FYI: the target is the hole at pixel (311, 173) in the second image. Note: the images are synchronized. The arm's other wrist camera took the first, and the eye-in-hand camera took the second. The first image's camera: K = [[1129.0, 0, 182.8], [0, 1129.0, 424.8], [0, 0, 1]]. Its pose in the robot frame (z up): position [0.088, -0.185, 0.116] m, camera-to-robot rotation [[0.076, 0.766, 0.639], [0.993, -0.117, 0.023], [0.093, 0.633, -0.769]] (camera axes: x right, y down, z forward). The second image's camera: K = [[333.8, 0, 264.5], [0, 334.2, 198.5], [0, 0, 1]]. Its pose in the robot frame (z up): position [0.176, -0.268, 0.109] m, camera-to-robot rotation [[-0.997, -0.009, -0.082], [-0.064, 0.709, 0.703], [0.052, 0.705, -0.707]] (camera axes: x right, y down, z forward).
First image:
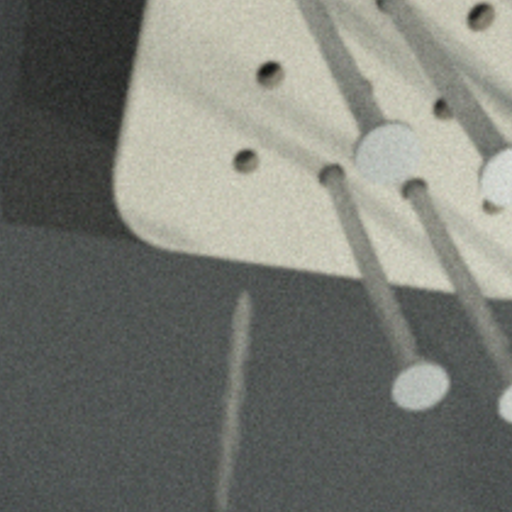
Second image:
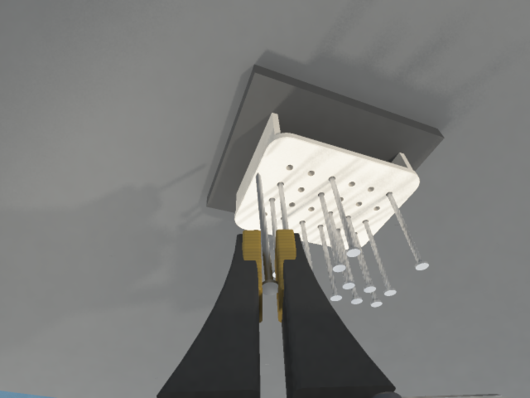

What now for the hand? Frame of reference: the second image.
Swing the held component's rear end 2.7 deg to the left and 11.1 deg further from the camera, pivoting on its leading end. Shift the held component 24.0 mm to the right and 10.2 mm further from the camera. Then slide it straight in.
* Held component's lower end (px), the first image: (245, 291)
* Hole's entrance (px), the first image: (270, 75)
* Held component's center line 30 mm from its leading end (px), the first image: (227, 446)
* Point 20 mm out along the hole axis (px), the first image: (300, 151)
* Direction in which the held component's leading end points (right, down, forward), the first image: [0.11, -0.64, 0.76]
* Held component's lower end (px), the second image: (257, 172)
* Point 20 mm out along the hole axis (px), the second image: (318, 203)
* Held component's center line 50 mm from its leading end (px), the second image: (265, 249)
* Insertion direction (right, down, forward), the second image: [-0.05, -0.71, 0.71]
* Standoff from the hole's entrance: 5.8 mm
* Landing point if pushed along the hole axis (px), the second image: (257, 164)
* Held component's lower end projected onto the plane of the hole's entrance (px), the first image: (239, 267)
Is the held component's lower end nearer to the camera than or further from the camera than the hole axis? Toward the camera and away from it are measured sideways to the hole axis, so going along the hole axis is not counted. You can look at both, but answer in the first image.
Further
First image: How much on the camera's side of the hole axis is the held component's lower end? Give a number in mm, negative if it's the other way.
-23.8
